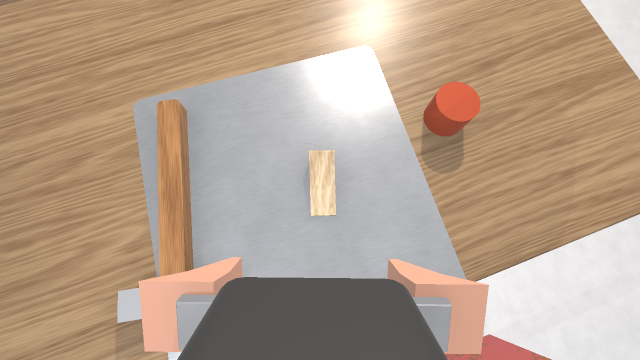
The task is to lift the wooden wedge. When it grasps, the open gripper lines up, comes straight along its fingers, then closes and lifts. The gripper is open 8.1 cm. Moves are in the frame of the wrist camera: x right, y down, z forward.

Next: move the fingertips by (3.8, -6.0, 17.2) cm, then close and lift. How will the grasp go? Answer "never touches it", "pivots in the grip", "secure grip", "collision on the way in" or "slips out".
collision on the way in

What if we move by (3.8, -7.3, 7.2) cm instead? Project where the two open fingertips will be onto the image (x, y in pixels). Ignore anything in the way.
(313, 149) and (415, 151)

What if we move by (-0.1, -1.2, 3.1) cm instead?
(253, 235) and (375, 237)

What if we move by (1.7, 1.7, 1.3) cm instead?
(275, 289) and (410, 291)

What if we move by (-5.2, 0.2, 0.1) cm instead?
(149, 270) and (294, 272)
